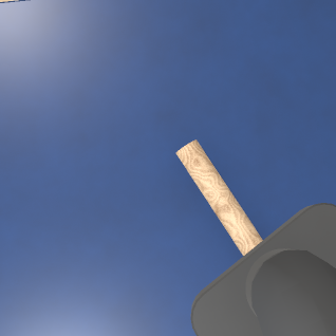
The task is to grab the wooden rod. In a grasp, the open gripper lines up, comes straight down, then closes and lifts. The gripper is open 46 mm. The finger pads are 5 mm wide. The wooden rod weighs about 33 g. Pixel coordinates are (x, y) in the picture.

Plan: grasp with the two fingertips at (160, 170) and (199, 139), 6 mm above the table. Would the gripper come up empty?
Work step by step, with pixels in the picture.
Way in: clear.
The fingers overlap it by 17 mm from their tips.
Width at the pads: 22 mm
Once gripped, the pads press on it head-on.
Weight: about 33 g
Center of mass: (225, 206), 65 mm horizontally from the middle of where it's gripped
The pads can hold that.
Answer: No
